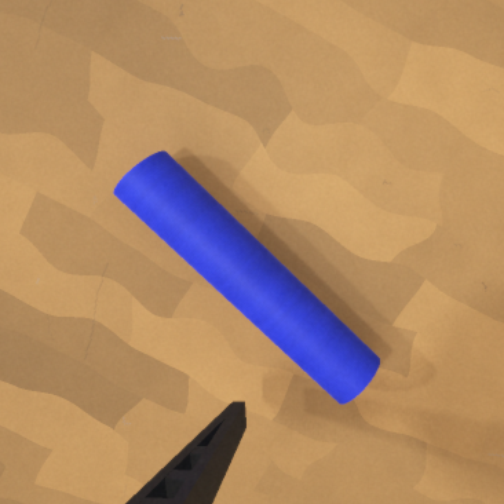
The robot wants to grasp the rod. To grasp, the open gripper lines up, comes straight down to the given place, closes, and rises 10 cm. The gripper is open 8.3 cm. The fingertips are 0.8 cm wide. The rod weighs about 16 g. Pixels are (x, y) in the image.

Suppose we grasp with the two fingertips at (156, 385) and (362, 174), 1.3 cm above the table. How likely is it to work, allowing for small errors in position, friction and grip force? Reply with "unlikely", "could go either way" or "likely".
could go either way
